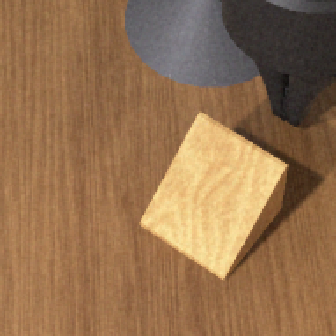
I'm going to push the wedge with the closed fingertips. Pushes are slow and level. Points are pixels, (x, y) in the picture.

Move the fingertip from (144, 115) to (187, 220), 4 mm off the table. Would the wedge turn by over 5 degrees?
Yes.
